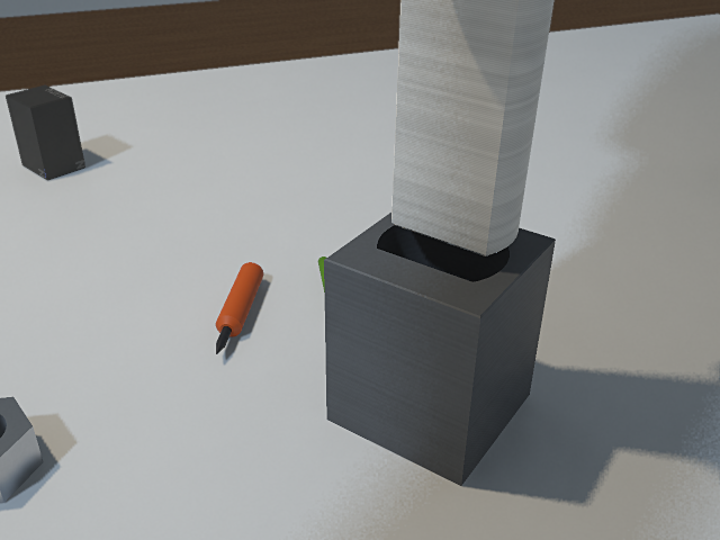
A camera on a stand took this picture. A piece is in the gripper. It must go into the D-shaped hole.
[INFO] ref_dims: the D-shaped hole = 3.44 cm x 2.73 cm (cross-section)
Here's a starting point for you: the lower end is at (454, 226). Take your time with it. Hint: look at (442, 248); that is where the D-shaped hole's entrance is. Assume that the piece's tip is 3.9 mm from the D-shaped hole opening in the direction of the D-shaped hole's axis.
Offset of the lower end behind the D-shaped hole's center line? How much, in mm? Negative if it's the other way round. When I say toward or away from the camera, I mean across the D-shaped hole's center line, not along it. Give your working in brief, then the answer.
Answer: Lower end at (454, 226), D-shaped hole at (442, 248)
Gap along the axis ≈ 3.9 mm
Pushed straight in, it lands at (453, 239)
Its miss has a component of 9.4 px away from the viewer
Scale that way ≈ 1.9 px/mm
Offset = 9.4 / 1.9 = 4.9 mm
=> +4.9
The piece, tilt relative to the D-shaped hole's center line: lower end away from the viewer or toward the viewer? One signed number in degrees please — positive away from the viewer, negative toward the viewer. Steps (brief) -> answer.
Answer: If it were straight, the piece would be seen about 61° from end-on
It's seen about 59° from end-on
Its tail end leans 61 - 59 = 2° toward the viewer, so its lower end points away from the viewer
=> +2
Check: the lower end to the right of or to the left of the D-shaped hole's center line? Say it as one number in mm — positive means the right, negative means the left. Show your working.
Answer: Lower end at (454, 226), D-shaped hole at (442, 248)
Gap along the axis ≈ 3.9 mm
Pushed straight in, it lands at (453, 239)
Its miss has a component of 9.4 px to the right
Scale that way ≈ 3.83 px/mm
Offset = 9.4 / 3.83 = 2.5 mm
=> +2.5
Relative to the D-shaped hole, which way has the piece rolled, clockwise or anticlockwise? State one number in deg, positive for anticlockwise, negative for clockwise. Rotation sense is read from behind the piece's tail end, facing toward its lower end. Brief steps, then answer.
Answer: Across its lower end, its midline runs from (404, 210) to (507, 244)
Matched to the D-shaped hole, that would run from (404, 209) to (507, 245)
So it's rolled about 1° anticlockwise
=> +1
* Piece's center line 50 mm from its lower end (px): (472, 36)
